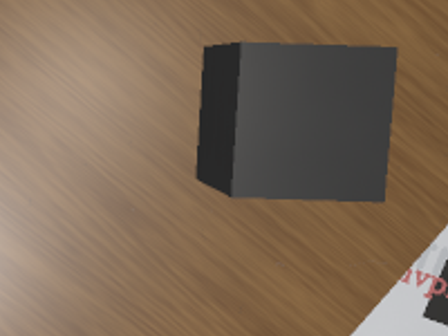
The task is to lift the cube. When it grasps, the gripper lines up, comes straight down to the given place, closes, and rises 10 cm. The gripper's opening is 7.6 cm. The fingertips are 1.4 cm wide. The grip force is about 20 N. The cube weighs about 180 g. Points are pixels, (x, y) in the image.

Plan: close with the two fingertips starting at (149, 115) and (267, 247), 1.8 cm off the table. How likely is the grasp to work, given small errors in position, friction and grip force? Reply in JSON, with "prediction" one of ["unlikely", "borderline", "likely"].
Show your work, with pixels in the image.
Way in: clear.
The fingers overlap it by 4.0 cm from their tips.
They meet a corner or a slope.
That's too steep for friction to hold.
Answer: {"prediction": "unlikely"}
